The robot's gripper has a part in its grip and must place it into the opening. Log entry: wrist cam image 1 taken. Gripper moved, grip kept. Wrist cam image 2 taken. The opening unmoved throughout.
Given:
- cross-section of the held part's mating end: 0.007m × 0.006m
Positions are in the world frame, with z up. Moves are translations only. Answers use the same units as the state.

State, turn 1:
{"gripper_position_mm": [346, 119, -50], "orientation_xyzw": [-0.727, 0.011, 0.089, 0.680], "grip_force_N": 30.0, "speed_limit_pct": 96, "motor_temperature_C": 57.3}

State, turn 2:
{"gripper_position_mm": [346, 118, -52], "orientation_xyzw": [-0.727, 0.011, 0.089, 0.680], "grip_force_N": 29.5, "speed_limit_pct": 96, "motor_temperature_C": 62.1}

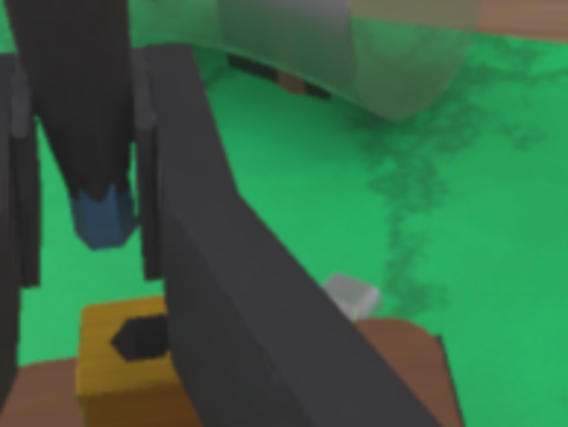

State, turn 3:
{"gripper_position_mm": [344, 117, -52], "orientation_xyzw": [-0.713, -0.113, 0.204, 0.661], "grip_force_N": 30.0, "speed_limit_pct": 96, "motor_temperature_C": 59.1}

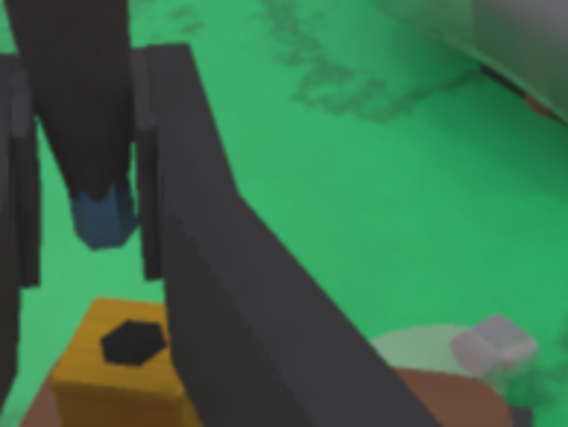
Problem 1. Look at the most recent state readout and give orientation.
[-0.713, -0.113, 0.204, 0.661]

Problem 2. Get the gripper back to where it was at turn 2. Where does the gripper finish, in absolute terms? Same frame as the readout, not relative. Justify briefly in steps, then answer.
Now at [344, 117, -52]
Move by [2, 1, 0]
x: 344 + 2 = 346
y: 117 + 1 = 118
z: -52 + 0 = -52
Answer: [346, 118, -52]
